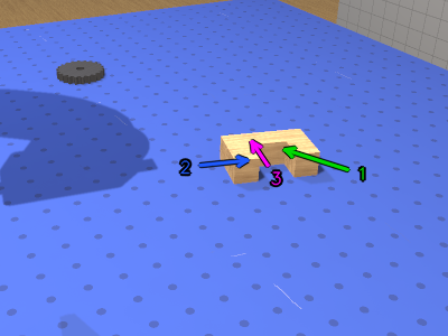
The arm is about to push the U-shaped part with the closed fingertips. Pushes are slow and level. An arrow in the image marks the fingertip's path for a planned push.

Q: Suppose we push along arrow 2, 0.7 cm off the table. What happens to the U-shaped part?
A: It slides along with almost no turn.
